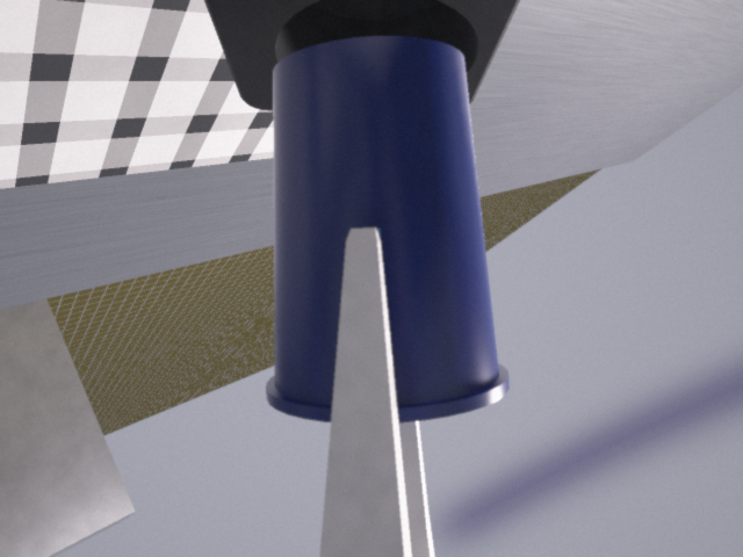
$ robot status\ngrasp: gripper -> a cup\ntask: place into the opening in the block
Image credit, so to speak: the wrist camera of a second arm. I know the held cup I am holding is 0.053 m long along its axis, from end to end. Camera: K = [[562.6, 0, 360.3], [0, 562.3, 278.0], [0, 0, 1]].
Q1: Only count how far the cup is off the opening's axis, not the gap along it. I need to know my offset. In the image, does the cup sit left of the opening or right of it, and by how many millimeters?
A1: Left of it, 1.4 mm
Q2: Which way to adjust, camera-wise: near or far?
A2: Far.
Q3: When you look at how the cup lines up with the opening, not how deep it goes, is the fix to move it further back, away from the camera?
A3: Yes
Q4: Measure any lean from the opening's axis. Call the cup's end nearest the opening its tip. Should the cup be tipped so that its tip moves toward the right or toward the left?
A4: Its tip should move toward the right.
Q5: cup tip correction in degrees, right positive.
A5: 3
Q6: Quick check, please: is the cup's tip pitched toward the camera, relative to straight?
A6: Yes
